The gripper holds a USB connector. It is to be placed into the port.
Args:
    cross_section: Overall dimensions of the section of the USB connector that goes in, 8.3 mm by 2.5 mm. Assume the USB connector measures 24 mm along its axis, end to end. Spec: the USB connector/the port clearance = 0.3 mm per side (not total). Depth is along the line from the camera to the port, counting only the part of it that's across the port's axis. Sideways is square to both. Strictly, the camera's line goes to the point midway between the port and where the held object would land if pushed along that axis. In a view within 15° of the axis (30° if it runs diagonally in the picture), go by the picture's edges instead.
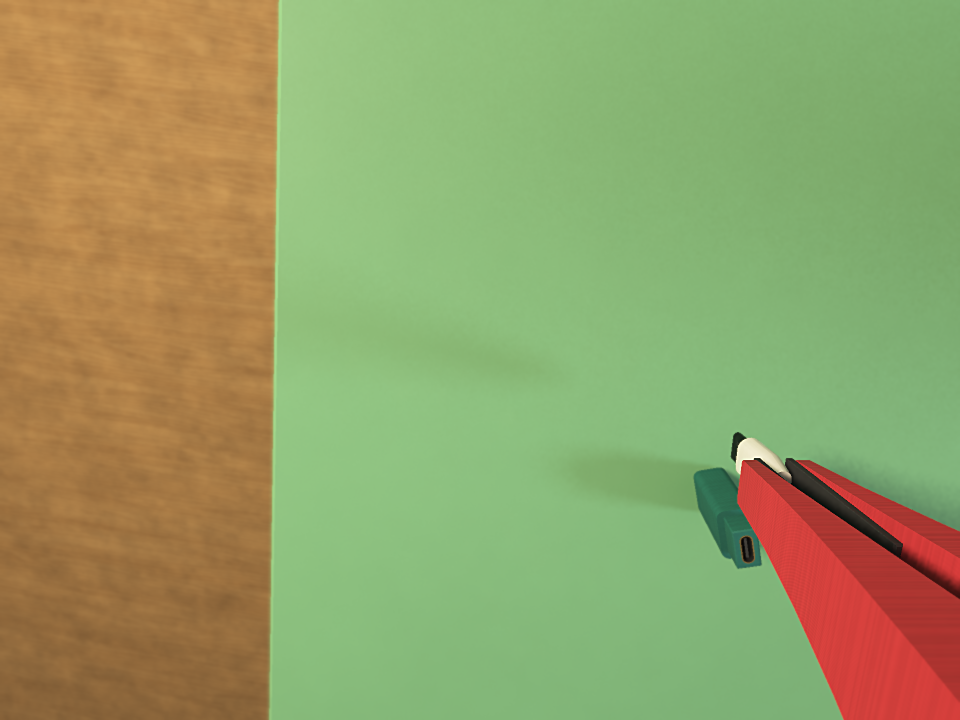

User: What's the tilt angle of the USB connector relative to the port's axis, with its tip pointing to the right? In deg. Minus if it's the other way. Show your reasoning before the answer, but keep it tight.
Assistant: Tip at [735, 445]
10 mm back along its center line: [753, 461]
If it were straight, that would be at [749, 462]
The difference has a component of 4.0 px to the right
At about 4.04 px/mm, that's 4.0 / 4.04 = 1.0 mm
Its tail end leans asin(1.0 / 10) = 6° that way, so its tip points to the left
Answer: -6
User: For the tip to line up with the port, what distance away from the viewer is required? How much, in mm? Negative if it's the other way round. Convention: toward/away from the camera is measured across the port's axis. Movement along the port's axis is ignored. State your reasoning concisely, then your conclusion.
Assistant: Tip at [735, 445], port at [747, 549]
Gap along the axis ≈ 0.3 mm
Pushed straight in, it lands at [735, 445]
Its miss has a component of 98.2 px toward the viewer
Scale that way ≈ 3.17 px/mm
Offset = 98.2 / 3.17 = 31.0 mm
Answer: 31.0
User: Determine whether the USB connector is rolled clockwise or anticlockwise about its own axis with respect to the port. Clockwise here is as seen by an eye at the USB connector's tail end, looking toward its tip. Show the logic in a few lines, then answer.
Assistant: Across its tip, its midline runs from [734, 459] to [737, 431]
Matched to the port, that would run from [737, 459] to [734, 432]
So it's rolled about 14° clockwise
Answer: clockwise
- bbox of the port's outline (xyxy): [740, 536, 753, 562]
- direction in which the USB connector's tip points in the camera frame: [0.00, -0.25, 0.97]
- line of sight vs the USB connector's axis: 33°
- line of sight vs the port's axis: 38°
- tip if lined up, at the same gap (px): [747, 550]
